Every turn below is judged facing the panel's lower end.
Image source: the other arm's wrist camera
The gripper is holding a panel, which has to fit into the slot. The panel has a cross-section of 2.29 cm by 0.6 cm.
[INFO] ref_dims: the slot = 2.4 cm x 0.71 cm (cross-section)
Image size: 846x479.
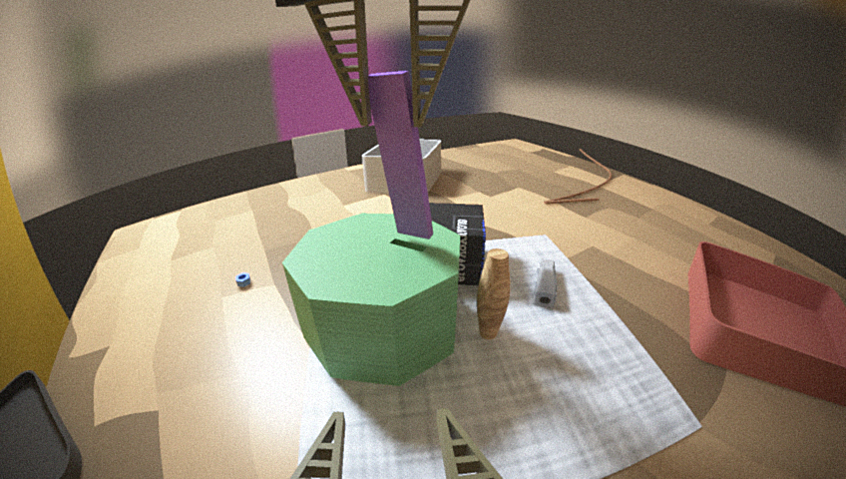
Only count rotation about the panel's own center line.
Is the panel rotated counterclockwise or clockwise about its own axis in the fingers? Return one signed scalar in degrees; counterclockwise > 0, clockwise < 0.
18.4
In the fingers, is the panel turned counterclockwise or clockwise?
Counterclockwise
